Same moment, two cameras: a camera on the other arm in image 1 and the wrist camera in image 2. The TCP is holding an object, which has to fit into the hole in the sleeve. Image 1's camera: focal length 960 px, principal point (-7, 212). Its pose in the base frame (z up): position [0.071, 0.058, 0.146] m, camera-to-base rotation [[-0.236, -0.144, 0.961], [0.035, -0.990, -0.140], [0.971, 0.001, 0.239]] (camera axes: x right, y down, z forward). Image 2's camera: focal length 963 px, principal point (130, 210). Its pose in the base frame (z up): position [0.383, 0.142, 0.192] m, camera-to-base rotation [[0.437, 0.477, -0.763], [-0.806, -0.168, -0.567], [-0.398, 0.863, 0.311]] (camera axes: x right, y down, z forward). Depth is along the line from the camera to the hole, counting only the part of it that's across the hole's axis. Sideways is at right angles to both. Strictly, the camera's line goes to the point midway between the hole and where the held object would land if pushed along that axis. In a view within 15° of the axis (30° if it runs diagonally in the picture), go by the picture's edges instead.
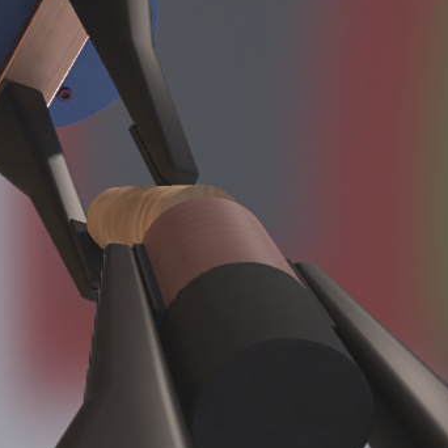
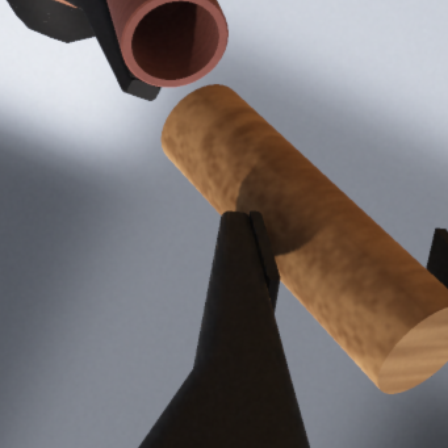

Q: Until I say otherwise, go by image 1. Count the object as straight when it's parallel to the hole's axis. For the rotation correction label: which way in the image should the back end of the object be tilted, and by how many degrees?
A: Right, 16°
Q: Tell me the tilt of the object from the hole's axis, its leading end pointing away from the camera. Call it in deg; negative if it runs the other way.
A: -13
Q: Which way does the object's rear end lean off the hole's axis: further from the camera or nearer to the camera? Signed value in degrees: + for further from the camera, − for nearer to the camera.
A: 13
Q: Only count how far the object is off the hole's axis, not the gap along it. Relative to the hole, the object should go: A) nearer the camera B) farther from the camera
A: A
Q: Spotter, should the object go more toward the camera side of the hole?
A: Yes
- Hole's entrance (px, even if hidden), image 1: (203, 257)
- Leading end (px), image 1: (201, 230)
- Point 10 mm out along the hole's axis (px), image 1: (193, 236)
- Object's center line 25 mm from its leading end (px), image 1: (163, 225)
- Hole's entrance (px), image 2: (175, 41)
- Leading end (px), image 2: (201, 124)
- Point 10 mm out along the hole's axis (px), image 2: (184, 66)
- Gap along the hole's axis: 22.7 mm
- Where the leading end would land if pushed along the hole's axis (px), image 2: (178, 64)
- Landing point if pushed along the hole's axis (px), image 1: (225, 277)
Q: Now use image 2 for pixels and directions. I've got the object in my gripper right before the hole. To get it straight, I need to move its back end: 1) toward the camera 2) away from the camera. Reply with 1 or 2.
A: 1
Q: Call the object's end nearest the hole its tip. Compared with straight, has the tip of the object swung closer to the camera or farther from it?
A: closer
